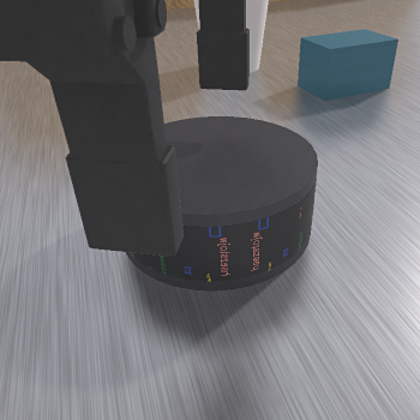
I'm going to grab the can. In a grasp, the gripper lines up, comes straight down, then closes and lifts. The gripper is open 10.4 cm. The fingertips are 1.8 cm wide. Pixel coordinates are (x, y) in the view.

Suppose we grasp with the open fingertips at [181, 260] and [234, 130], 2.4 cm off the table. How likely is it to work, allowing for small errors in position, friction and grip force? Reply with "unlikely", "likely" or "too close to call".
likely
